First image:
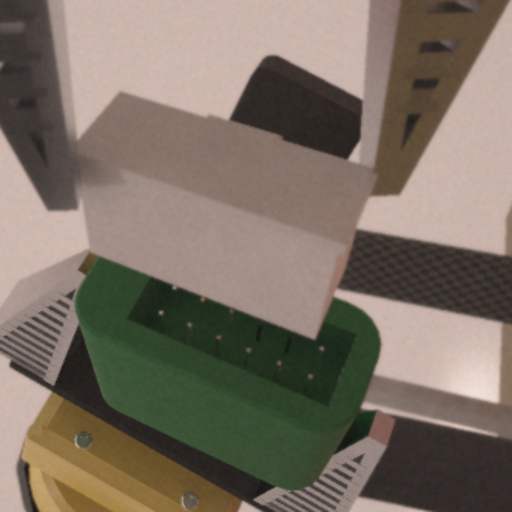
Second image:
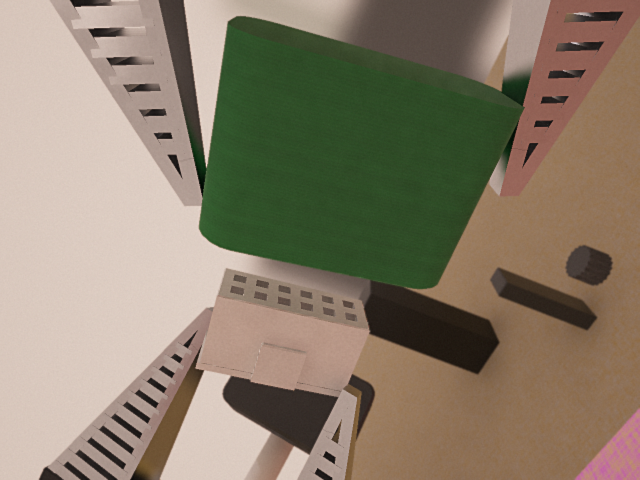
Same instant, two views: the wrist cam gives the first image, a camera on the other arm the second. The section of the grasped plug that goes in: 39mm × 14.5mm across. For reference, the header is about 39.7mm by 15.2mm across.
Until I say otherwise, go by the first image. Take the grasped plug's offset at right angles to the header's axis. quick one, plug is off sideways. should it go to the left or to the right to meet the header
to the right
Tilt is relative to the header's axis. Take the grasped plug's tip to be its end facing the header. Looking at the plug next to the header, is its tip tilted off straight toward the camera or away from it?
Its tip is tilted off toward the camera.
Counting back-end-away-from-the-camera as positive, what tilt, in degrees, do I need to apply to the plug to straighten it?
-8 degrees
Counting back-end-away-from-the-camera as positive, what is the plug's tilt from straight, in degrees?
8 degrees
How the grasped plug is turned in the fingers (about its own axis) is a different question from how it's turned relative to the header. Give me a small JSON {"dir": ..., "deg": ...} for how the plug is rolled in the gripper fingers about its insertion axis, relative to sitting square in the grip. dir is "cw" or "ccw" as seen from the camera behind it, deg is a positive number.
{"dir": "cw", "deg": 28}
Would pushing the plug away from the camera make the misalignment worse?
Yes
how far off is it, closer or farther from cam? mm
farther, 1.9 mm
